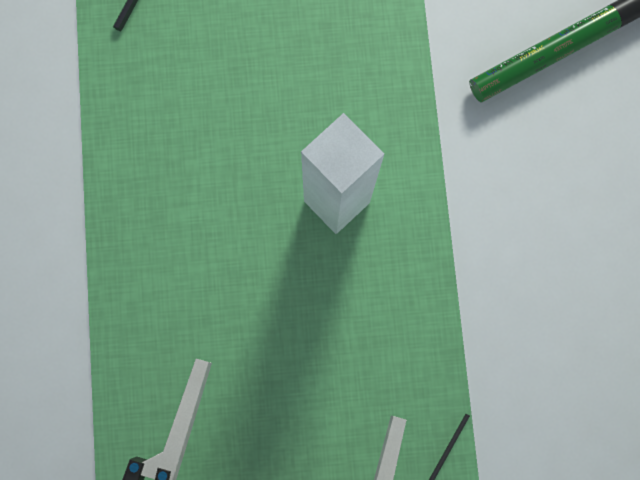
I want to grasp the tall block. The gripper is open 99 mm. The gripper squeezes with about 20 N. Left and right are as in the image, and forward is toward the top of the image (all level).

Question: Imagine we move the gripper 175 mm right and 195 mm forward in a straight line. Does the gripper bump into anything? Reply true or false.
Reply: true
